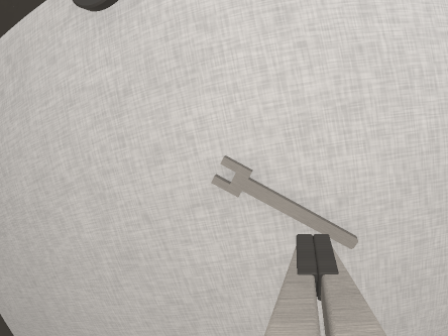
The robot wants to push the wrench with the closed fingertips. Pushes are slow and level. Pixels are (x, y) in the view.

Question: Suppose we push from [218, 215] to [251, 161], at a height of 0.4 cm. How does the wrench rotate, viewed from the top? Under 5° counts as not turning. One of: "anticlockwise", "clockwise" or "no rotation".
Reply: clockwise
